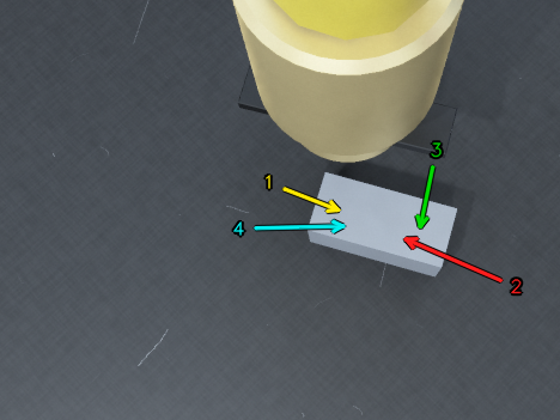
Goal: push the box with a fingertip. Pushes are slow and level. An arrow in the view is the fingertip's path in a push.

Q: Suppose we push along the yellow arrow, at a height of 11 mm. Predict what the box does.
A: It slides along with almost no turn.
